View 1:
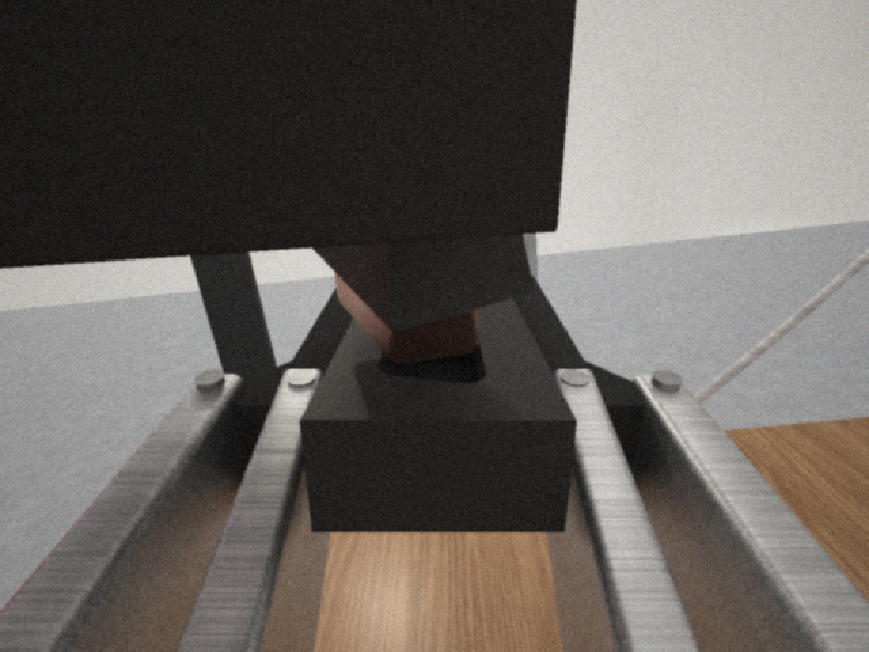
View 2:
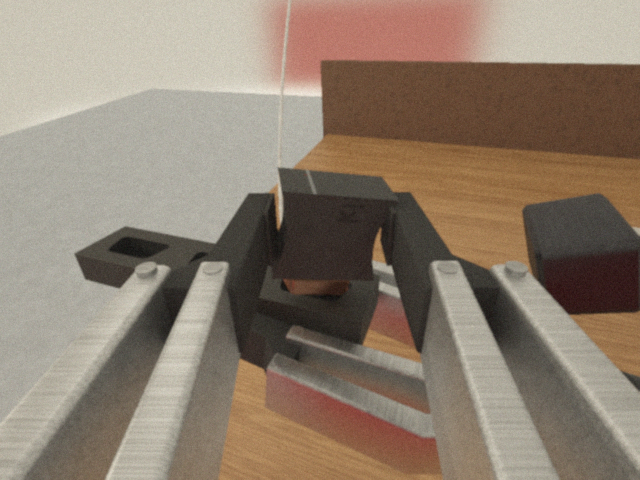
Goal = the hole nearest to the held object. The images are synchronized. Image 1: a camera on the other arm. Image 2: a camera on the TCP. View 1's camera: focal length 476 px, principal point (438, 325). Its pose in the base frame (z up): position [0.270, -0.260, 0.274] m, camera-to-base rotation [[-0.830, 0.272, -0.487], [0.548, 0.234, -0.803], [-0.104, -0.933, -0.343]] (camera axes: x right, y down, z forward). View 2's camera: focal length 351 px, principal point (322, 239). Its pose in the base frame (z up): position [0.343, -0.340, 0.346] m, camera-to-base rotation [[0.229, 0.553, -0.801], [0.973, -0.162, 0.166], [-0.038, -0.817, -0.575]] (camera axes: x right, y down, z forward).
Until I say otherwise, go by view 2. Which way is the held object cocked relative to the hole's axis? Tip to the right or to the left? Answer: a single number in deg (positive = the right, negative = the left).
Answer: -10.1
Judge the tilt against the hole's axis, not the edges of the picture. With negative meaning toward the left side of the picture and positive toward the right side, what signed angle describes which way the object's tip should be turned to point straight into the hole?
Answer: +10.1°
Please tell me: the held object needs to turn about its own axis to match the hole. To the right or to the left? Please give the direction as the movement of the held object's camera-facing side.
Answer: left
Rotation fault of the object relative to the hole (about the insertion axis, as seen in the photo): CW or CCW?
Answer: CCW
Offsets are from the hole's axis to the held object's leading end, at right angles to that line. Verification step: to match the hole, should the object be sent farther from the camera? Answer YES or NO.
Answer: YES
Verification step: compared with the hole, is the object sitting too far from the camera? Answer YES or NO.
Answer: NO
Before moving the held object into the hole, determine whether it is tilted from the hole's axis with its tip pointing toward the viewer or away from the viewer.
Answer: away
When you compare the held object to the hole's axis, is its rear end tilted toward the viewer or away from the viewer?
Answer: toward
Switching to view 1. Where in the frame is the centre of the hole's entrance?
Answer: (432, 340)
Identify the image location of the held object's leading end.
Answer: (397, 319)
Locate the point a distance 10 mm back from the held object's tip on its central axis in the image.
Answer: (394, 258)
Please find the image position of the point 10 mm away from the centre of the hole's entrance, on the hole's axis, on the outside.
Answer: (431, 280)
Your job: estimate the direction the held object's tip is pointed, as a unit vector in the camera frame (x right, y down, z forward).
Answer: [-0.01, 0.86, 0.50]
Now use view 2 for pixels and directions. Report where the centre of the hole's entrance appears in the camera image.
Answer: (313, 285)
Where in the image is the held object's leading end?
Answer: (316, 285)
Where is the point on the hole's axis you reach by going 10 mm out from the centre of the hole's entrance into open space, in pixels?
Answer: (312, 265)
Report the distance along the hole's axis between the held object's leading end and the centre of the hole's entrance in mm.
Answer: 4.7 mm
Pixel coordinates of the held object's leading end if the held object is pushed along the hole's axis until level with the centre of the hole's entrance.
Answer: (316, 294)
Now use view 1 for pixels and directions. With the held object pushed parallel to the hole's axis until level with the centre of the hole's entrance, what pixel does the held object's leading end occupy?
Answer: (398, 348)
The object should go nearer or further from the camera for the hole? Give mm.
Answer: Further, 3.1 mm.
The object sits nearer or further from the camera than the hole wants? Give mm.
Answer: Nearer, 3.1 mm.
